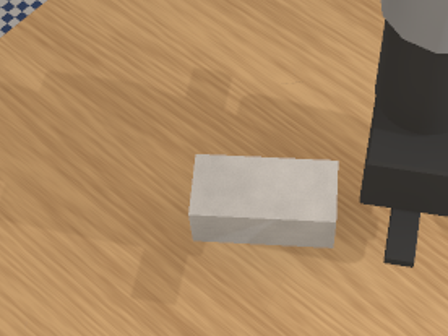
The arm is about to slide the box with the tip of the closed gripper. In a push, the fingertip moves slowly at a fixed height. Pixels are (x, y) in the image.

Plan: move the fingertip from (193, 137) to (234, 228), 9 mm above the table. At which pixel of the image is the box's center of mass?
(264, 201)

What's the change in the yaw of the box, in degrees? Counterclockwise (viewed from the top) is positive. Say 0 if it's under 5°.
47
